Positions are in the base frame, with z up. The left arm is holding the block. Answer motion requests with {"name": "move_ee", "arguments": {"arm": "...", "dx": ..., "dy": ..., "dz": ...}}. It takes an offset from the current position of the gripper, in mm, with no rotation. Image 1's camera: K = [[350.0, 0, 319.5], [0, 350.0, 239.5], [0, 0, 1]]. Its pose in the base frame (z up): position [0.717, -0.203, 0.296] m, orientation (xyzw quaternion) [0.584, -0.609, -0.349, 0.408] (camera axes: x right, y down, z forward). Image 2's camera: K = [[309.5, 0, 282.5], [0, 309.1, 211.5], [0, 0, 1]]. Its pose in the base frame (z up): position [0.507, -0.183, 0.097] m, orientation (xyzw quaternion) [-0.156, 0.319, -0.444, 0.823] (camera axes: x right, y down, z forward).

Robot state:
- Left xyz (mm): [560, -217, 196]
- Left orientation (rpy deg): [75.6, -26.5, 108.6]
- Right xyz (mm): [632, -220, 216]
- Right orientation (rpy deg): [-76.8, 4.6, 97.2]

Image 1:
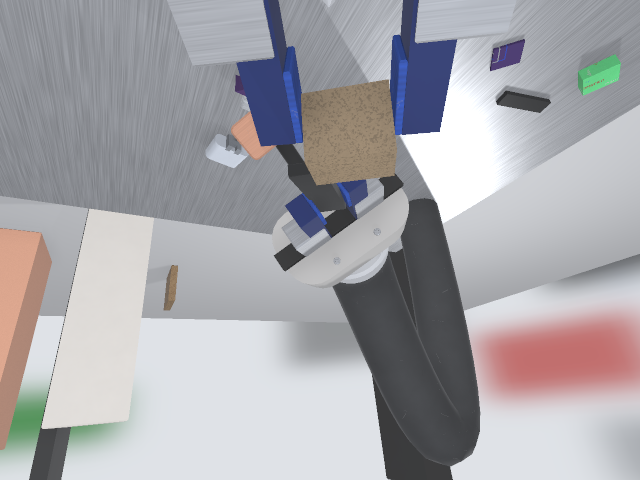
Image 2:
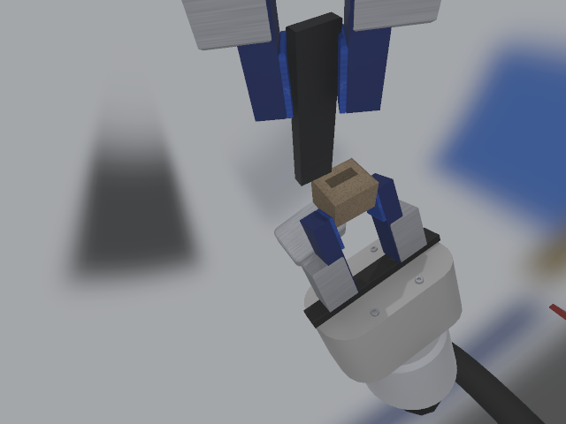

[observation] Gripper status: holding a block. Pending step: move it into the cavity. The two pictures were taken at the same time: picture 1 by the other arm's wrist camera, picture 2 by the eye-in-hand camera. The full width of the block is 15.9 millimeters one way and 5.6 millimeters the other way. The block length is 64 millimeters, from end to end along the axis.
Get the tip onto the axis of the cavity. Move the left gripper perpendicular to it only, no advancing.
{"name": "move_ee", "arguments": {"arm": "left", "dx": 2, "dy": -20, "dz": 7}}
